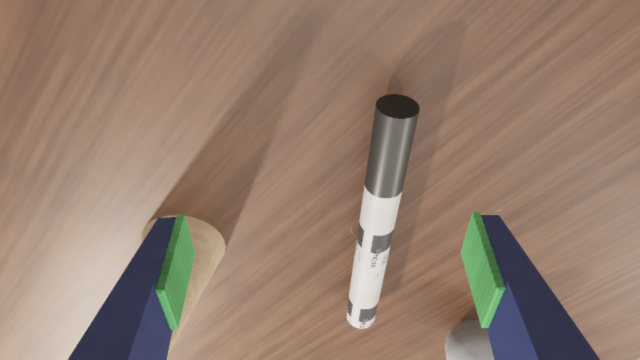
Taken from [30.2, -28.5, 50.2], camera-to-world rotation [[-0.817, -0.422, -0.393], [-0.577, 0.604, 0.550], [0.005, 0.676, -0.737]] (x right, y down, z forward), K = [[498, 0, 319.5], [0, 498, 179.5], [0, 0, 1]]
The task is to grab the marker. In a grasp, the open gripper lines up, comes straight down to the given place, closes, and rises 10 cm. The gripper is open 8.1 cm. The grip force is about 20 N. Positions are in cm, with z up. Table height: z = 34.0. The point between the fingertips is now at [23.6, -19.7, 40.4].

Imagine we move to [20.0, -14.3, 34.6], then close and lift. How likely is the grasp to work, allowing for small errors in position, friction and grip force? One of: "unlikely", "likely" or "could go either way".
likely

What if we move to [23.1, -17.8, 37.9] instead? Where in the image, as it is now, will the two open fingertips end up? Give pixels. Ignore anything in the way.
[194, 215] and [421, 214]

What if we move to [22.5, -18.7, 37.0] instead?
[225, 187] and [447, 186]

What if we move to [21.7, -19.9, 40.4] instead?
[250, 253] and [515, 251]

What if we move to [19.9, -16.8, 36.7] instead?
[259, 236] and [457, 235]

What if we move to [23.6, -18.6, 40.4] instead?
[175, 252] and [440, 250]

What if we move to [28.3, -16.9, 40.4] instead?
[0, 225] and [281, 224]

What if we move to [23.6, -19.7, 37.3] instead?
[207, 163] and [445, 161]

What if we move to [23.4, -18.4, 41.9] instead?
[169, 299] and [451, 297]
